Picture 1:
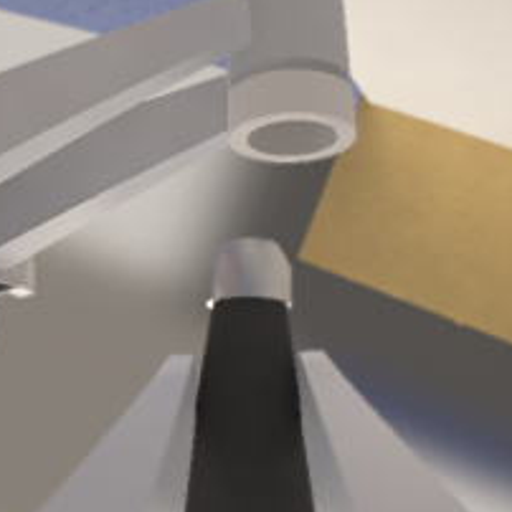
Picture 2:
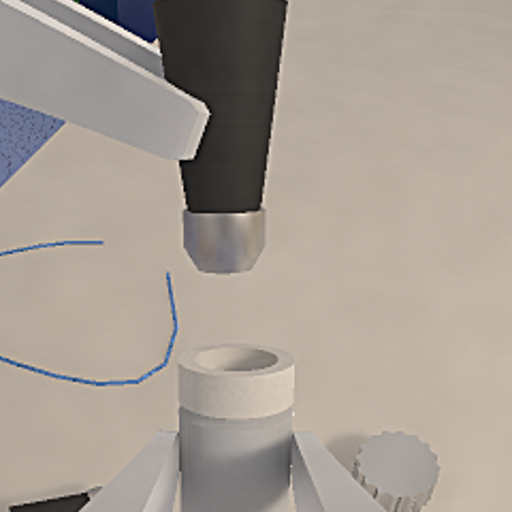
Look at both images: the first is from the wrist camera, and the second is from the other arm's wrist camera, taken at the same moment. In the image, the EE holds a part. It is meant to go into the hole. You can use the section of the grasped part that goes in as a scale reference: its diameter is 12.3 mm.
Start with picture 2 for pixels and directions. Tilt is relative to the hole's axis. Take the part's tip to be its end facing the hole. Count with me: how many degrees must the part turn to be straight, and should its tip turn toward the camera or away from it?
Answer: 2 degrees, toward the camera.
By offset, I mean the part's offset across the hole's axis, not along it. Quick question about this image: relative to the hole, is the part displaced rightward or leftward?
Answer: It's displaced leftward.
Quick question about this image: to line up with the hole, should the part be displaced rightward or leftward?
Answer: It should be displaced rightward.
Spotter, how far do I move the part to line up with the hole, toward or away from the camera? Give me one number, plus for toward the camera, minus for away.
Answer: -7.0 mm
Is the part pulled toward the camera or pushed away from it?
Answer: pulled
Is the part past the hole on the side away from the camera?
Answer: No
